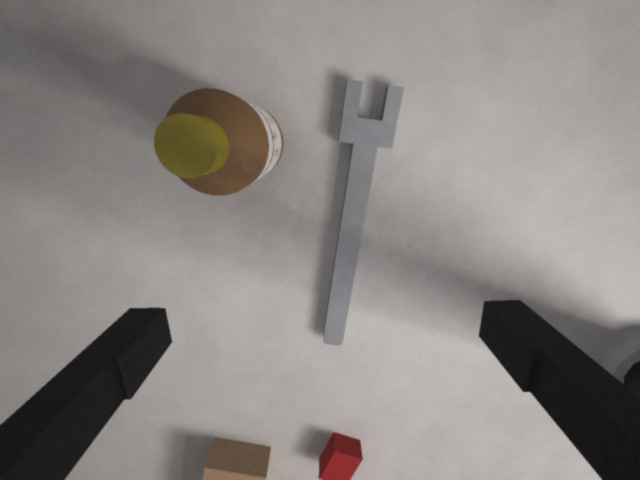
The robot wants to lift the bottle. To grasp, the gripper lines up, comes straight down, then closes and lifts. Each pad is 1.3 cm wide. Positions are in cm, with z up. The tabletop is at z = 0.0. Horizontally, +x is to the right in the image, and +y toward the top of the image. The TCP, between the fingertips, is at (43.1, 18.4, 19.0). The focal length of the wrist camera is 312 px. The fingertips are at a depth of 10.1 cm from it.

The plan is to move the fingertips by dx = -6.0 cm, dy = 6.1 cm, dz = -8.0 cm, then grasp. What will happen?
It's held firmly, and lifts cleanly.
